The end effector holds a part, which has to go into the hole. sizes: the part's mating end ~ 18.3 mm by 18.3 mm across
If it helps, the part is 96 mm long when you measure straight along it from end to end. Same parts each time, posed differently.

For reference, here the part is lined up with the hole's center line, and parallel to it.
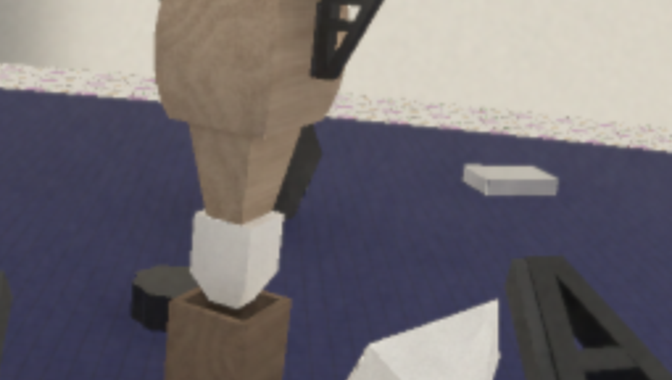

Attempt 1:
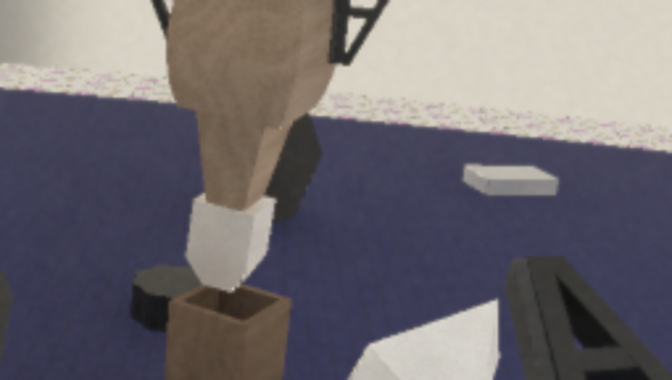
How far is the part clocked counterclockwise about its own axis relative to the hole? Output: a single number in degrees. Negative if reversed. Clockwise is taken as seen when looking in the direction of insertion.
11
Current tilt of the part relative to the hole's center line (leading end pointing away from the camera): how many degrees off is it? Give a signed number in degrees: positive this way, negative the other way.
2
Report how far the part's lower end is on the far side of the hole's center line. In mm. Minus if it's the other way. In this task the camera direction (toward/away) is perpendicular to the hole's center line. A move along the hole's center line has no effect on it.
5.8
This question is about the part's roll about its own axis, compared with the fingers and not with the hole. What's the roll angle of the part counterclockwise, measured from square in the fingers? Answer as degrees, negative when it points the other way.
-13
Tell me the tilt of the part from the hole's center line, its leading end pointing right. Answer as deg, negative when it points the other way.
-3
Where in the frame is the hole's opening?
(231, 300)
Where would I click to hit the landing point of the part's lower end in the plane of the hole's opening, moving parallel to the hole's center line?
(221, 291)

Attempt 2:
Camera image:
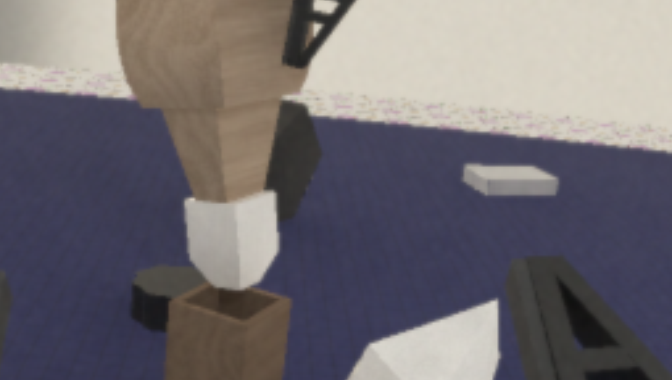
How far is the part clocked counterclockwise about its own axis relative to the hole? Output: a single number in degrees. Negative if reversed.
-7
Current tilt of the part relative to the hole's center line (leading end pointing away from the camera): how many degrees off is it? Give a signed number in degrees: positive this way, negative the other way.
-5
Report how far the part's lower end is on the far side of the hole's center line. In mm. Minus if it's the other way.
1.8
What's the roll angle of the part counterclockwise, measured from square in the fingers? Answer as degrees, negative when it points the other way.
-19
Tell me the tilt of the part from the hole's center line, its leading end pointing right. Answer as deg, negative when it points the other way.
9
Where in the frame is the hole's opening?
(231, 300)
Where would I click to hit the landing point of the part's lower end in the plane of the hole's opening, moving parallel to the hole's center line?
(235, 298)

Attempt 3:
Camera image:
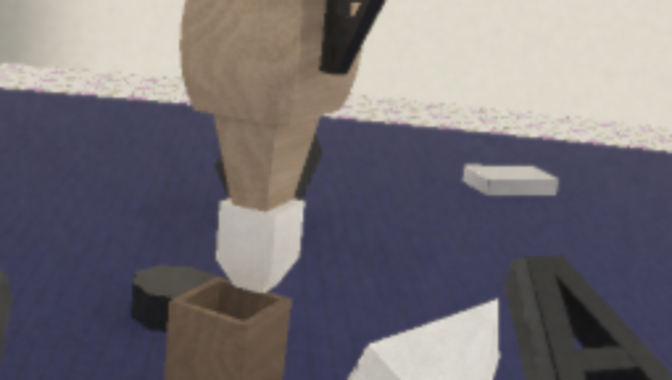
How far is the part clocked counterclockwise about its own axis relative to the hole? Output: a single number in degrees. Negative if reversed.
1
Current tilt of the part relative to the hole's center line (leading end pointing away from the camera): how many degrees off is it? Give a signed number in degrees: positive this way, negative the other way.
0
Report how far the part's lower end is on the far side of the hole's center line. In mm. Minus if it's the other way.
11.1
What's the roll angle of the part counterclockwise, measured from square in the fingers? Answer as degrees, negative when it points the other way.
19
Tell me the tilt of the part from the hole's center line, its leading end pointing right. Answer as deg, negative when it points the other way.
1
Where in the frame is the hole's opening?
(231, 300)
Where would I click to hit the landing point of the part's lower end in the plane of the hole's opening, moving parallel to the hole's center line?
(255, 288)

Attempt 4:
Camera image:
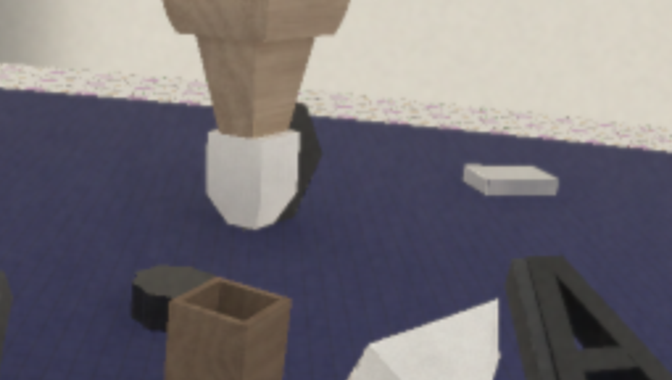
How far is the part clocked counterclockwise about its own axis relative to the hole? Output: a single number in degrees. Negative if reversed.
-5
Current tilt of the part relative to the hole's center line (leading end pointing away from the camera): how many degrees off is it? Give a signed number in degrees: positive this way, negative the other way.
-2
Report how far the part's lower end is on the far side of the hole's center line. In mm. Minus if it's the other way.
2.1
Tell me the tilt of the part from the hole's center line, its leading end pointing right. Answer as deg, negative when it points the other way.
3
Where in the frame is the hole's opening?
(231, 300)
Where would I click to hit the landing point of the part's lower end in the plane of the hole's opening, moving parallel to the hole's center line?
(243, 298)

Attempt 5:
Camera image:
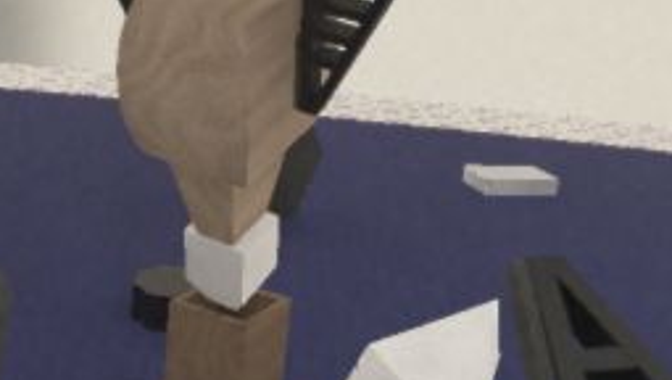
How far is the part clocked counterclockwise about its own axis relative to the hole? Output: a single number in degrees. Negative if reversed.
0
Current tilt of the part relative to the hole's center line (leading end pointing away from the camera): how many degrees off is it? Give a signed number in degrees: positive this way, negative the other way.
20
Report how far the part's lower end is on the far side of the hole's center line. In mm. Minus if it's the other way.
-4.0
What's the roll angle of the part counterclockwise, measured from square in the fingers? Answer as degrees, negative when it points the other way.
0
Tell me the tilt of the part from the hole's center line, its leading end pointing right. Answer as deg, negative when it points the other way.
4
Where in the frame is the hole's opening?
(231, 300)
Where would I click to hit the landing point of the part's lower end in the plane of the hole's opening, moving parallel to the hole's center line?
(231, 305)

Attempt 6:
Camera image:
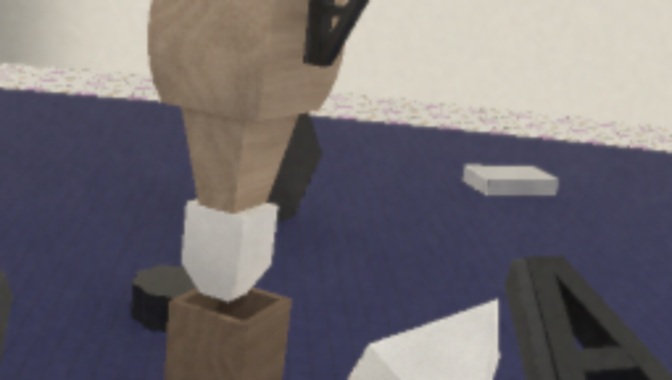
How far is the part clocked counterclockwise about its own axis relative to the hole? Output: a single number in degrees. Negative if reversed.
-1
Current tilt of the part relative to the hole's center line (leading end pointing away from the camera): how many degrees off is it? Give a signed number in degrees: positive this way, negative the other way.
-2
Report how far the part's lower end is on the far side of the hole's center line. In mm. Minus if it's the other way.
-5.5
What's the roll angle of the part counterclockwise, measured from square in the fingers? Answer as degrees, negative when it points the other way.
3
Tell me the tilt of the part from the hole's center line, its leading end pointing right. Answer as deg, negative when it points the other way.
-1
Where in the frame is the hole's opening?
(231, 300)
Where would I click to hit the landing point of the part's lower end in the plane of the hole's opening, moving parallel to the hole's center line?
(222, 306)

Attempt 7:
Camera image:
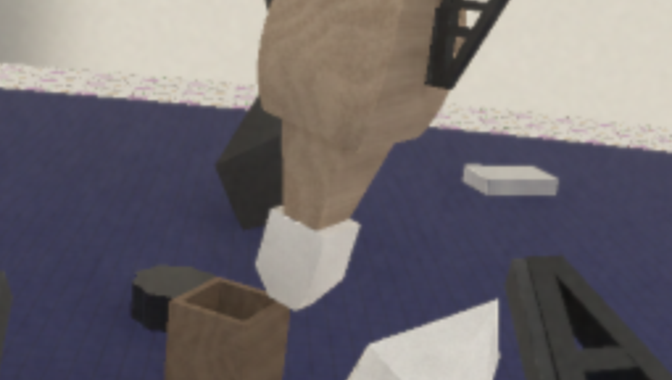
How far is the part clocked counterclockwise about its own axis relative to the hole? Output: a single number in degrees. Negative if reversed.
-6
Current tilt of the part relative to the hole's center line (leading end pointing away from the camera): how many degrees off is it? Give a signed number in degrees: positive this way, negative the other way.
4
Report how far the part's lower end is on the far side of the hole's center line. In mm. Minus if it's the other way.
-4.1
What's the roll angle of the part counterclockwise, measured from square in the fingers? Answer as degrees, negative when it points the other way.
0
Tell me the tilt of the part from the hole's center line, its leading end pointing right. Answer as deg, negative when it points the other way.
-9
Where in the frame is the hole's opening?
(231, 300)
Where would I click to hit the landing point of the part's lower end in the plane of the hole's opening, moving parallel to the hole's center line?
(289, 311)
